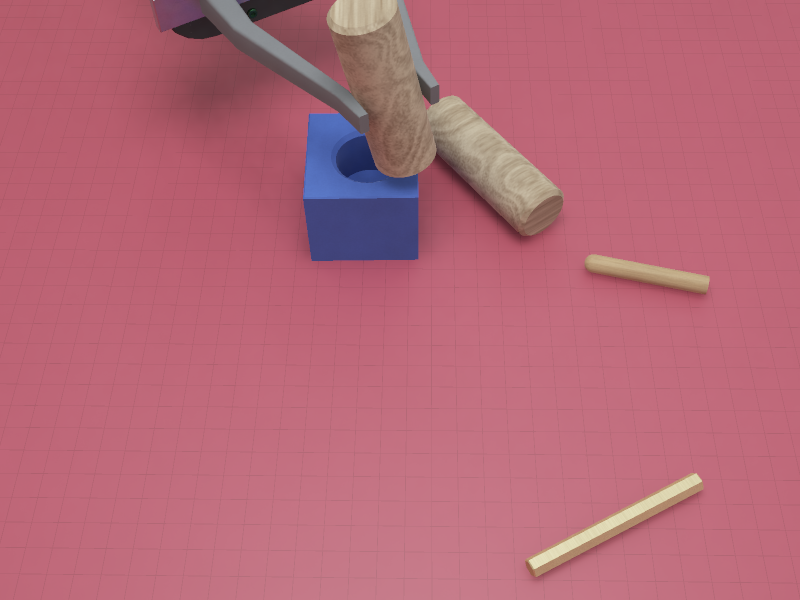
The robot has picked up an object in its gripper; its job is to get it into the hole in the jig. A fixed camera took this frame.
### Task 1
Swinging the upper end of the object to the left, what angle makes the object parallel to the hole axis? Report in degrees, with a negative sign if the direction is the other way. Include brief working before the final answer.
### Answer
Tip at [406, 157]
50 mm back along its center line: [379, 69]
If it were straight, that would be at [404, 69]
The difference has a component of 25.3 px to the left
At about 2.53 px/mm, that's 25.3 / 2.53 = 10.0 mm
Its upper end leans asin(10.0 / 50) = 12° that way, so its tip points to the right
Final answer: -12

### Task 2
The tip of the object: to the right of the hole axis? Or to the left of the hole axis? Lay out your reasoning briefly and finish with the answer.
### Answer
Tip at [406, 157], hole at [367, 155]
Gap along the axis ≈ 8.6 mm
Pushed straight in, it lands at [406, 170]
Its miss has a component of 37.9 px to the right
Scale that way ≈ 2.26 px/mm
Offset = 37.9 / 2.26 = 16.8 mm
Final answer: right

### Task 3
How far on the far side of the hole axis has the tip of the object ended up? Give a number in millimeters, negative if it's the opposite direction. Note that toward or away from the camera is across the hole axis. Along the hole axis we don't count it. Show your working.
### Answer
Tip at [406, 157], hole at [367, 155]
Gap along the axis ≈ 8.6 mm
Pushed straight in, it lands at [406, 170]
Its miss has a component of 16.8 px nearer to the camera
Scale that way ≈ 1.66 px/mm
Offset = 16.8 / 1.66 = 10.1 mm
Final answer: -10.1

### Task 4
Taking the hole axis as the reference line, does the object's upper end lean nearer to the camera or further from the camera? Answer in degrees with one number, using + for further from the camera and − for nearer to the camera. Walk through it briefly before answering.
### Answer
Tip at [406, 157]
50 mm back along its center line: [379, 69]
If it were straight, that would be at [404, 69]
The difference has a component of 3.1 px further from the camera
At about 1.73 px/mm, that's 3.1 / 1.73 = 1.8 mm
Its upper end leans asin(1.8 / 50) = 2° that way, so its tip points nearer to the camera
Final answer: 2
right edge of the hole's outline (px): [400, 154]
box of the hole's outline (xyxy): [335, 132, 400, 179]
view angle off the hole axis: 44°
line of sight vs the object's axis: 46°
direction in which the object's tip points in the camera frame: [0.22, 0.60, 0.77]
